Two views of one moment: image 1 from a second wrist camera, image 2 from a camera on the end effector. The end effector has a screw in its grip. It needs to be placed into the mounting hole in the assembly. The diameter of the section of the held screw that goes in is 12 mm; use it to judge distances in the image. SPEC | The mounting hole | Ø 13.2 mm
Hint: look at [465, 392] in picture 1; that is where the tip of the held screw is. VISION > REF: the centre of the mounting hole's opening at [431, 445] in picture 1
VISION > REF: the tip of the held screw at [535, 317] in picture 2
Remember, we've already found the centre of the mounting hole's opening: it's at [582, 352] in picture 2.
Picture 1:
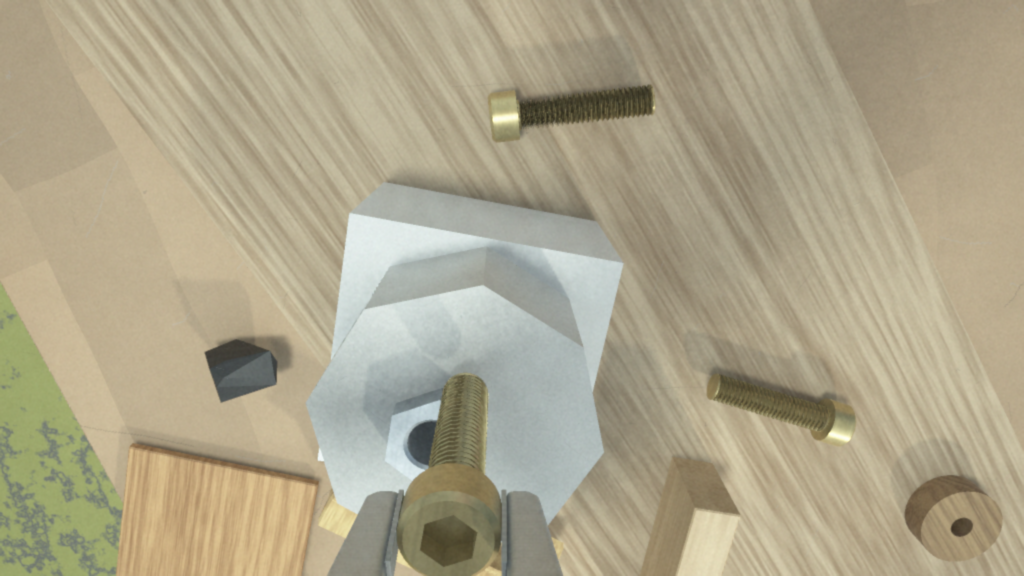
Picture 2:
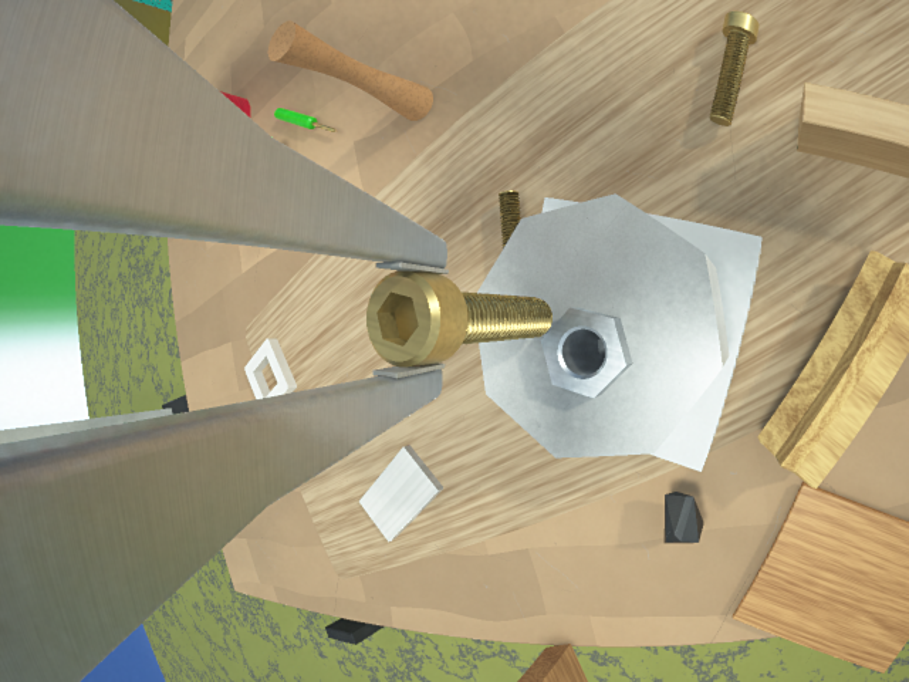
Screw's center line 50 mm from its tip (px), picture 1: [452, 503]
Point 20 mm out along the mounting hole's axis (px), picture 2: [555, 358]
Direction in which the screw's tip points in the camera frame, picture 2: [0.56, -0.04, 0.83]
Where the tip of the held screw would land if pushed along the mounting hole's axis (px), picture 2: [535, 317]
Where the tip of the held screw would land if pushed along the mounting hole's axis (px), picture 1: [465, 392]
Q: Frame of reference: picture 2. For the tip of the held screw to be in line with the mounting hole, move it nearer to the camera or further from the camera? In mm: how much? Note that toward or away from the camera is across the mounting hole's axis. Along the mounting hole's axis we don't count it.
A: Nearer, 14 mm
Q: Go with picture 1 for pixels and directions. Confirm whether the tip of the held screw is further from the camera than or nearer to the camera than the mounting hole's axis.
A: Nearer
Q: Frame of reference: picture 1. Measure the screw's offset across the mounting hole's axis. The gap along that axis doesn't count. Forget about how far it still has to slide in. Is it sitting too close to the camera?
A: Yes
